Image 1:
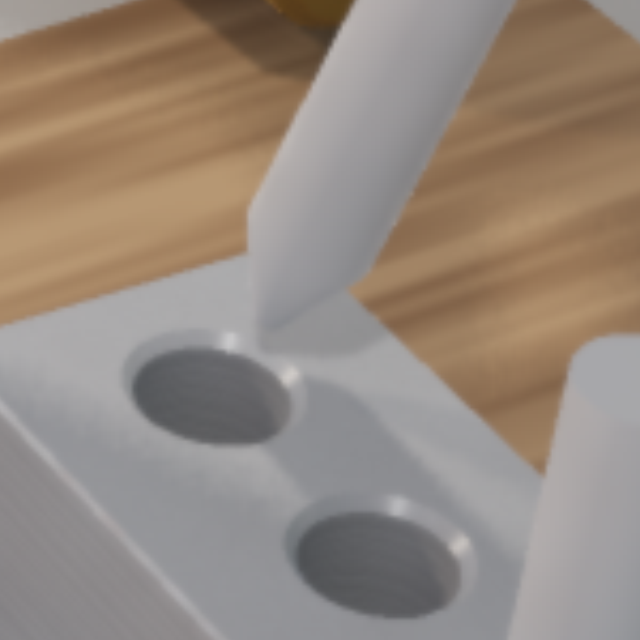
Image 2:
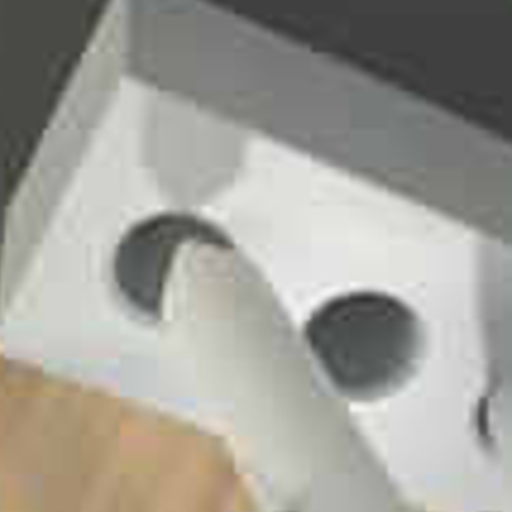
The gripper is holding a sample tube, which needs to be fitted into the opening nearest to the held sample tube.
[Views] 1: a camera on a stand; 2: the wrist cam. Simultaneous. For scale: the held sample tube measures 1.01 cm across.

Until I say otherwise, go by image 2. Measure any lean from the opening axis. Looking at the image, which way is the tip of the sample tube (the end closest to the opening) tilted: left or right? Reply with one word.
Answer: left

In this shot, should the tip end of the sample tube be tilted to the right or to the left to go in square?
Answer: It should be tilted to the right.

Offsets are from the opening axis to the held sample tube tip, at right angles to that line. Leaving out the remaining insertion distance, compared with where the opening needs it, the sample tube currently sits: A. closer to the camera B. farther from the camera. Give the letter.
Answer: A

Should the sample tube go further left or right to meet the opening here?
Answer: left

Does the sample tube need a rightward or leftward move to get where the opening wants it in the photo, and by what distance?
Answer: Leftward, 1 mm
